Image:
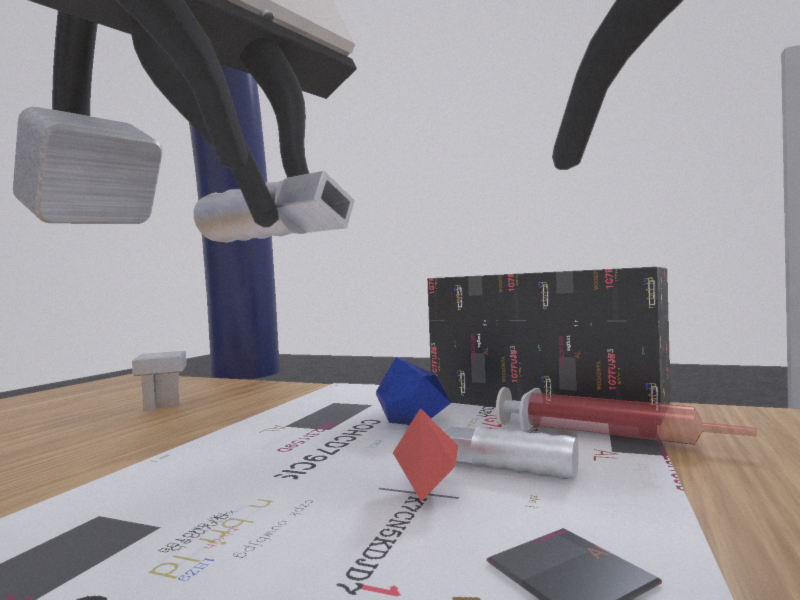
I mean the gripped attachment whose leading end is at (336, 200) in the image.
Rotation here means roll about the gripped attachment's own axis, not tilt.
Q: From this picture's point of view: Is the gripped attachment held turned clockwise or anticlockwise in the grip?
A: Clockwise
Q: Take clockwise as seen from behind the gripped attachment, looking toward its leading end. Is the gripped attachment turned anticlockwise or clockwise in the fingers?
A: Anticlockwise
